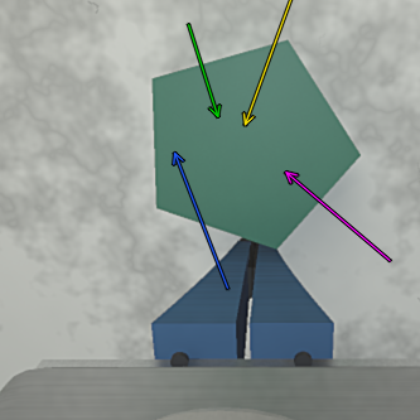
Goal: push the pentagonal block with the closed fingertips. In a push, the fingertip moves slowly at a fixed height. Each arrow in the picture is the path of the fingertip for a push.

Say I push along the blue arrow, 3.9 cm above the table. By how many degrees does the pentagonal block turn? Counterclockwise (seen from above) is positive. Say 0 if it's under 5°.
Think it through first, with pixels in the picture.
The push goes from (227, 288) to (174, 153).
In the picture, it goes mostly up.
The center of mass is at (251, 134). Projected to the push's height, it's at (248, 145).
The push's line passes left of the center of mass.
Pushing up, left of the center of mass, turns it clockwise.
Answer: -35
